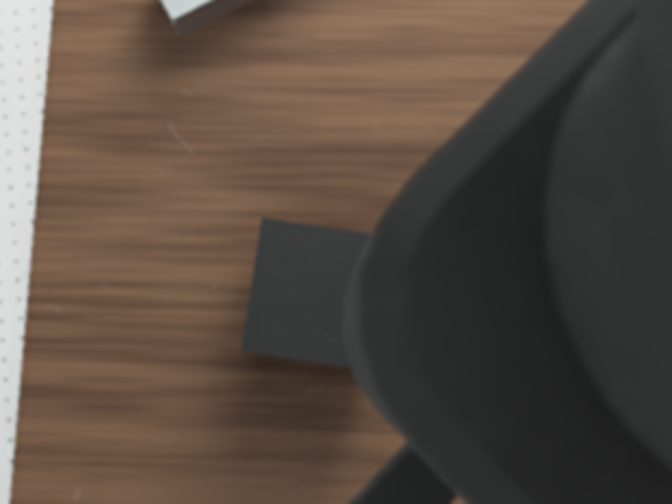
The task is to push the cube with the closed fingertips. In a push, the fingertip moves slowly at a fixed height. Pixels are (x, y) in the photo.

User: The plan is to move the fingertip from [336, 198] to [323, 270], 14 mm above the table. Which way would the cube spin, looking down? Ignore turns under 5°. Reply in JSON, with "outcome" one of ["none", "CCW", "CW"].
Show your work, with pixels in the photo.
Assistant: In the photo, it goes mostly down.
The center of mass is at [317, 296].
The push's line passes through the center of mass.
Pushing down, through the center of mass, slides it with almost no turn.
Answer: {"outcome": "none"}
